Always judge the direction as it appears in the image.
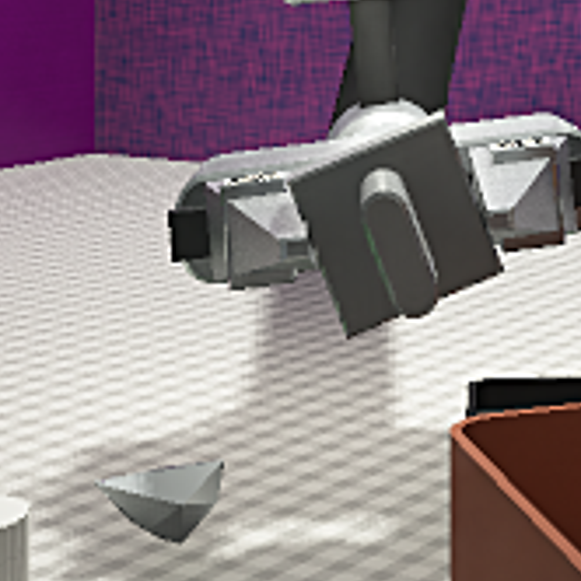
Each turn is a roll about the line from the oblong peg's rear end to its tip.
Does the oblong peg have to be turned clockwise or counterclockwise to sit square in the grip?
Clockwise
